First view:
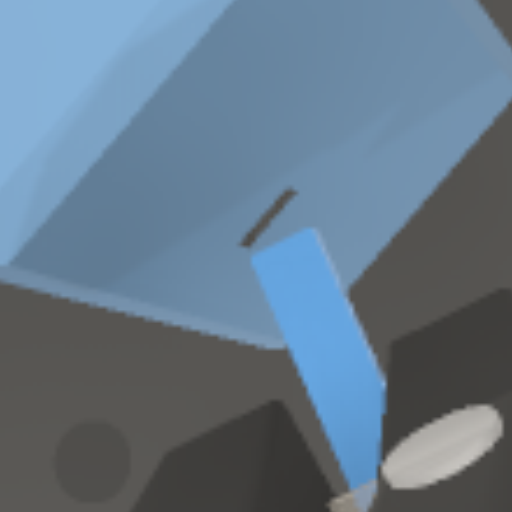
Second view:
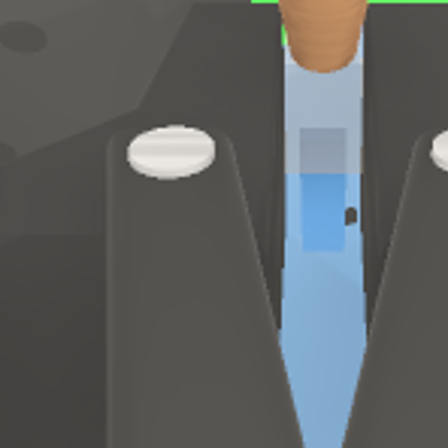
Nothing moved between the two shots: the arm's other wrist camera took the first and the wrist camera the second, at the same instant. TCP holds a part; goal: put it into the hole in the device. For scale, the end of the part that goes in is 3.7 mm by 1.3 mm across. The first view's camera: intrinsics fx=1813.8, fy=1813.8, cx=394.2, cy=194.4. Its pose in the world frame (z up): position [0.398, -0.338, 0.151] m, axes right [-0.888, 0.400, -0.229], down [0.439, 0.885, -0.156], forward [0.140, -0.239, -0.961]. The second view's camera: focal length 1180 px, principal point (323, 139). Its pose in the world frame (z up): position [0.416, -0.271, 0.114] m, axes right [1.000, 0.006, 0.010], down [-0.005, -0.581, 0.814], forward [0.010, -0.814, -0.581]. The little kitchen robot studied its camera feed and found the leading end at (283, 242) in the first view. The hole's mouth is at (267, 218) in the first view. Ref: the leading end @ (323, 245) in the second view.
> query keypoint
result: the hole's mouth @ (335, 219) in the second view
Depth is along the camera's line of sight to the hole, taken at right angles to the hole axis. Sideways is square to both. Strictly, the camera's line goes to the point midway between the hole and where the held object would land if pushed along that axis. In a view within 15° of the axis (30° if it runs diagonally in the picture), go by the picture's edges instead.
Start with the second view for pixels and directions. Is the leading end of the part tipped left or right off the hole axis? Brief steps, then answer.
Leading end at (323, 245)
20 mm back along its center line: (323, 104)
If it were straight, that would be at (218, 122)
The difference has a component of 91.8 px right
At about 13.36 px/mm, that's 91.8 / 13.36 = 6.9 mm
Its tail end leans asin(6.9 / 20) = 20° that way, so its leading end points left
Answer: left
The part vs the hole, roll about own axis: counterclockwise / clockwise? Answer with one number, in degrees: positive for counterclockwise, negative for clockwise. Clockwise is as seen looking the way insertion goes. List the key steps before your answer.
Across its leading end, its midline runs from (302, 245) to (344, 245)
Matched to the hole, that would run from (302, 246) to (344, 245)
So it's rolled about 0°
Answer: 0
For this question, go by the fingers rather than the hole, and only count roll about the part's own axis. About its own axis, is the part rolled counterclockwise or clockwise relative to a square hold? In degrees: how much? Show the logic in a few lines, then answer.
Across its leading end, its midline runs from (302, 245) to (344, 245)
Square in the fingers, that would run from (302, 245) to (344, 245)
So it's rolled about 0°
Answer: 0°
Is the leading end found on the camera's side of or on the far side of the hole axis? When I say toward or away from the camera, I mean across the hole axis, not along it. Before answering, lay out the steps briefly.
The second view: leading end at (323, 245), hole at (335, 219)
The first view: leading end at (283, 242), hole at (267, 218)
Let g be the gap along the axis, d the offset away from the second view's camera, and s the offset to the right in the second view
s ≈ -2.4 mm
In the second view it looks -1.1 mm out along the axis: 0.62 g + 0.79 d + 0.01 s = -1.1
In the first view it looks 1.5 mm out along the axis: 0.95 g + 0.25 d + 0.19 s = 1.5
Solving: g = 3.0 mm, d = -3.8 mm
Answer: camera's side
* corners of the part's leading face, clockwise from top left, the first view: (248, 256), (310, 225), (317, 228), (255, 259)
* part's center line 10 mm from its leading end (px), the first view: (360, 416)
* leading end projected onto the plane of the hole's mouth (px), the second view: (336, 261)
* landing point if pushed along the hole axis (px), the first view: (243, 206)
